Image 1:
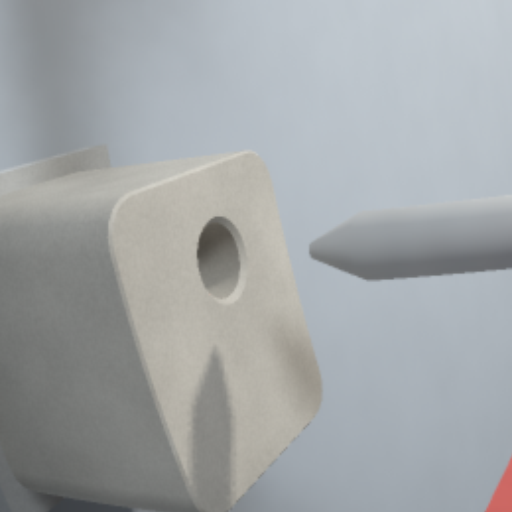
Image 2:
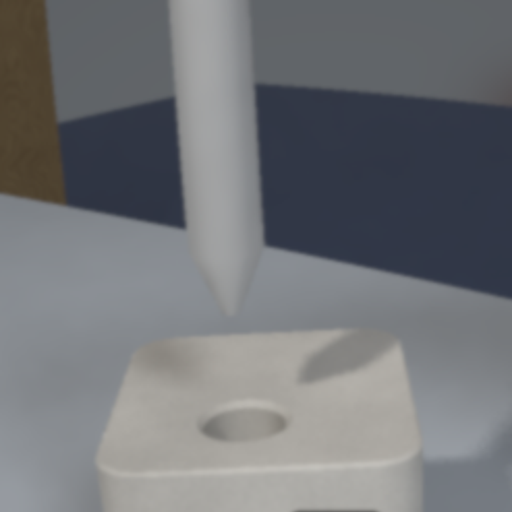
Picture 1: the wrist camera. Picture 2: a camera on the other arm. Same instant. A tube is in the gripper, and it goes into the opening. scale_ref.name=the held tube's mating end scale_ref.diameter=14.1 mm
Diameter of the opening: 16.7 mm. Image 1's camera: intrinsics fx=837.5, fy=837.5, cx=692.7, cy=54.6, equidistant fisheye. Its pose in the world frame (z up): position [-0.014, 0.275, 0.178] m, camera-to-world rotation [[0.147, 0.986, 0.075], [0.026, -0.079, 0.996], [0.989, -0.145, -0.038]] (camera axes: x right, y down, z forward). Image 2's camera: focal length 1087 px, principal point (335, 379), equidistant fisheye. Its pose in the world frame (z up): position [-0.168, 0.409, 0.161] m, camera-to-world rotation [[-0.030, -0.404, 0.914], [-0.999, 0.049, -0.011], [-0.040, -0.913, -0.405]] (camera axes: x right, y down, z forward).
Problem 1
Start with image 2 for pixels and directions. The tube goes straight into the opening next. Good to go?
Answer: Yes. It's lined up and straight, so guide it straight in.
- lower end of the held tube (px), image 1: (313, 250)
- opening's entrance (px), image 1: (223, 260)
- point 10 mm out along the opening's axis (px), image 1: (260, 258)
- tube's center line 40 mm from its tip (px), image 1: (492, 233)
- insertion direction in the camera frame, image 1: [-0.99, 0.14, 0.04]
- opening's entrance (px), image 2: (244, 420)
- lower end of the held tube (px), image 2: (231, 312)
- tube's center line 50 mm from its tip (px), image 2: (212, 50)
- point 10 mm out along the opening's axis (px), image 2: (240, 374)
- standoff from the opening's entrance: 23.2 mm
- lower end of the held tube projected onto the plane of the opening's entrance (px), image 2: (240, 421)
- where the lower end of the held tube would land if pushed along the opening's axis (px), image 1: (224, 256)

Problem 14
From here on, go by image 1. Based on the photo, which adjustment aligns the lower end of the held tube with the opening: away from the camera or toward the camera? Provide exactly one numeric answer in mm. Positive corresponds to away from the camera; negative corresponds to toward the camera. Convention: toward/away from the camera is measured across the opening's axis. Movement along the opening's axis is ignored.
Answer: -0.6
